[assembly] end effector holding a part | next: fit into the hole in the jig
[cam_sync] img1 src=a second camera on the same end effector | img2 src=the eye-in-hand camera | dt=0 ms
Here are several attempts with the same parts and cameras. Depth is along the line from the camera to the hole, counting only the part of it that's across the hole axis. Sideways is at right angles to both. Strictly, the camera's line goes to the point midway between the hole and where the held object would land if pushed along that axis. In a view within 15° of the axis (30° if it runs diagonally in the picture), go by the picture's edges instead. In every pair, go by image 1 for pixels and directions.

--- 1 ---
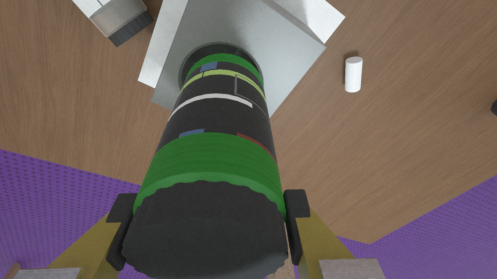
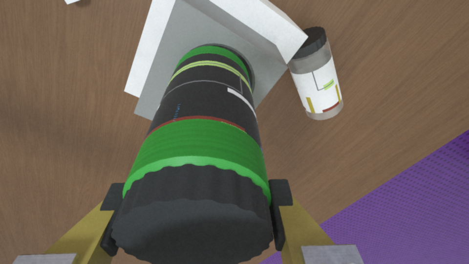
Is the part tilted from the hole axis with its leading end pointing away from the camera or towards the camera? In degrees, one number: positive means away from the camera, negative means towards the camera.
0
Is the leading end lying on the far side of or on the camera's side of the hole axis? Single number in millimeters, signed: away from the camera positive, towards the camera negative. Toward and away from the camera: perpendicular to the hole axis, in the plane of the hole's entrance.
2
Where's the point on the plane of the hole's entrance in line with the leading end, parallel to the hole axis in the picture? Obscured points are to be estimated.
(225, 89)

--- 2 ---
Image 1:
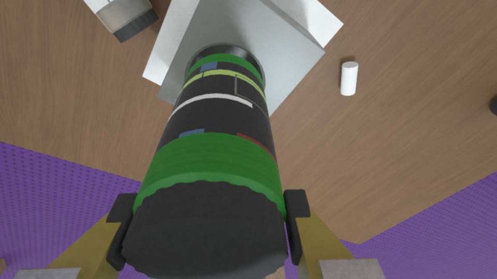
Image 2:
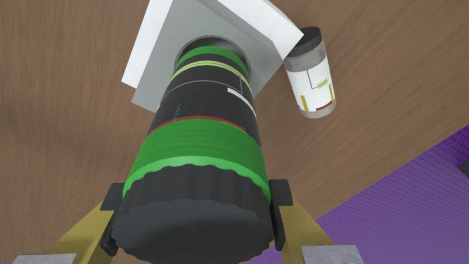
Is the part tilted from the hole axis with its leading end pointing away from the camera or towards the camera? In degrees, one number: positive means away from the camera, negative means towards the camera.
0
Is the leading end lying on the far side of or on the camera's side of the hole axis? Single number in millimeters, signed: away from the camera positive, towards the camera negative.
0
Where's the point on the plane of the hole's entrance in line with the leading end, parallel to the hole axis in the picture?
(225, 84)

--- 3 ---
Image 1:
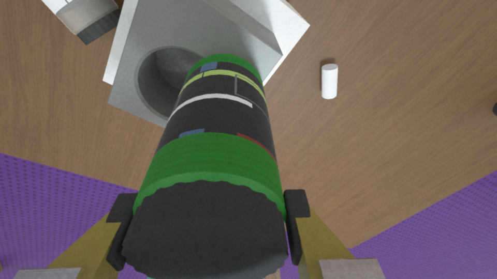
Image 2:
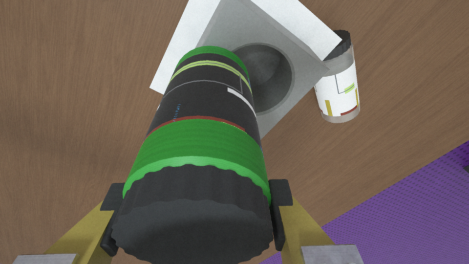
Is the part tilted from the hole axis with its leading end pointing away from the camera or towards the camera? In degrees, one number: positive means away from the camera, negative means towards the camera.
0
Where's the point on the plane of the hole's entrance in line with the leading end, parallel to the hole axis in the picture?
(225, 91)
